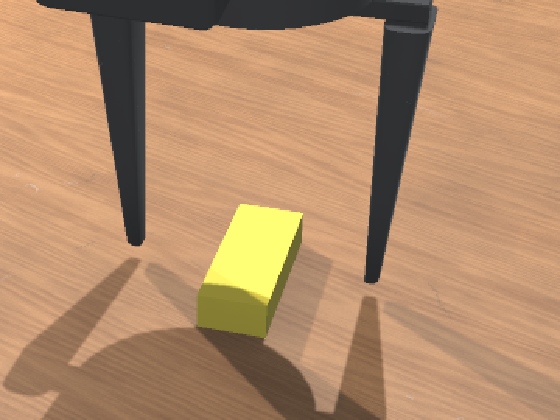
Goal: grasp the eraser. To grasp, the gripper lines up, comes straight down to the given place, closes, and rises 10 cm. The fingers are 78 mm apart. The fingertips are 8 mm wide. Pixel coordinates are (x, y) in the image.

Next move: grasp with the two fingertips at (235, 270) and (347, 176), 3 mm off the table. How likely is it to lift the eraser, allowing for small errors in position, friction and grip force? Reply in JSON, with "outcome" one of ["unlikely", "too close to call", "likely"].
{"outcome": "unlikely"}
